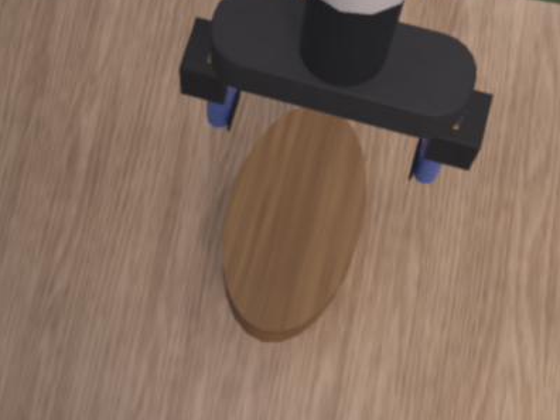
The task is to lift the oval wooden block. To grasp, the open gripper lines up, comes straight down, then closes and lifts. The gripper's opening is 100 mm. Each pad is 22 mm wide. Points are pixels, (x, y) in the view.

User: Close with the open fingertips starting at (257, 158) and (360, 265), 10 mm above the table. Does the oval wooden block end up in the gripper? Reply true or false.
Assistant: false
